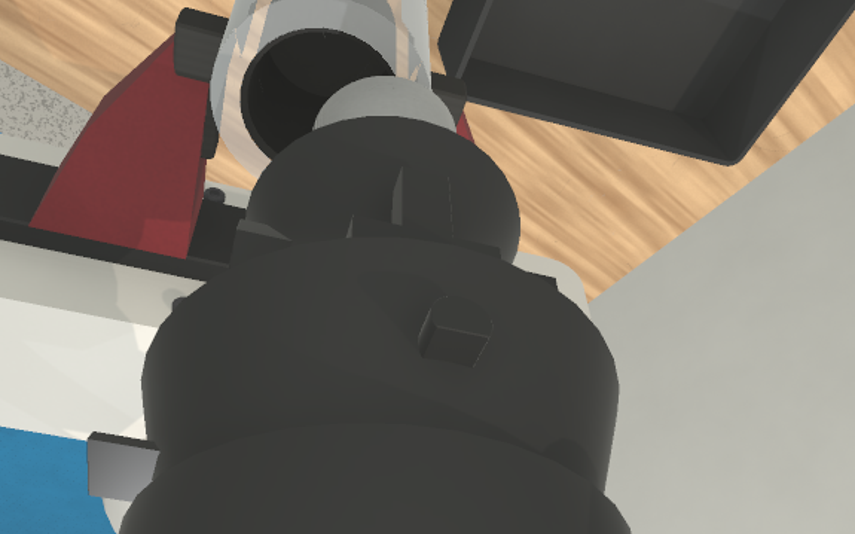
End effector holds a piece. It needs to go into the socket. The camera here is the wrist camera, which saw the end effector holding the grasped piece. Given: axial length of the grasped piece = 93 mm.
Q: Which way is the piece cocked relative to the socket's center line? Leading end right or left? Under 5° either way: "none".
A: none

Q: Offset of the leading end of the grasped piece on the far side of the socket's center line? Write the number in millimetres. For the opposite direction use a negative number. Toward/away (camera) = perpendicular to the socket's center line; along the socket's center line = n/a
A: +3

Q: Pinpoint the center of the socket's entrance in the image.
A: [321, 109]

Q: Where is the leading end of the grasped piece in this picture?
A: [384, 141]

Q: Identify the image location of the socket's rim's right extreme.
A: [395, 115]

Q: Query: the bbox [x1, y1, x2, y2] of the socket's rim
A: [246, 35, 395, 172]

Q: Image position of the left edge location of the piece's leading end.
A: [316, 135]

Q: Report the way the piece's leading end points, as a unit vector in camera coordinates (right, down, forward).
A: [0.03, -0.75, 0.66]

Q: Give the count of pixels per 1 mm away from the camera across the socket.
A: 6.1

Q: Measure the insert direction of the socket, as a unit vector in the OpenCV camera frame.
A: [0.03, -0.75, 0.66]

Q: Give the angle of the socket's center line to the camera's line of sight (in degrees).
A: 30

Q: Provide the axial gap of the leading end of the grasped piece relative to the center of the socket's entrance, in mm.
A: 2

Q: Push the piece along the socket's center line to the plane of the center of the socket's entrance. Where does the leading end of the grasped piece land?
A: [384, 135]
